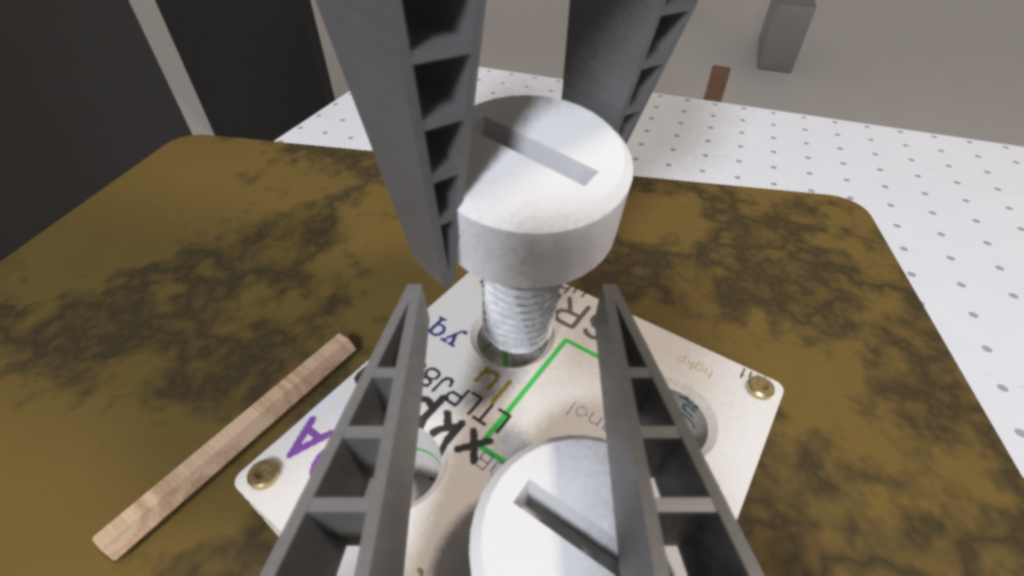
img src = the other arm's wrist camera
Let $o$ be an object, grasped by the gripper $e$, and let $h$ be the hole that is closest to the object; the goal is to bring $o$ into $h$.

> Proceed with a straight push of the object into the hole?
No. Tilt the object's back end 10 deg to the far side, pivoting on its leading end. Move the object 1.5 mm left and 4.2 mm to the far side. Then guide it straight in.
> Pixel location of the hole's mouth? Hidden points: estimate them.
[512, 333]
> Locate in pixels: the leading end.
[517, 324]
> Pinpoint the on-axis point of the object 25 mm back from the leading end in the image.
[522, 269]
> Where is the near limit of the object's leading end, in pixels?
[517, 352]
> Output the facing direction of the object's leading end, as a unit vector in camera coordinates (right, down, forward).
[-0.03, 0.59, 0.81]
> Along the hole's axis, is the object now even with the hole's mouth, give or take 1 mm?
No
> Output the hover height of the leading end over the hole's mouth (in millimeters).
9.0
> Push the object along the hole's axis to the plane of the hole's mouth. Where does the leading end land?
[517, 344]
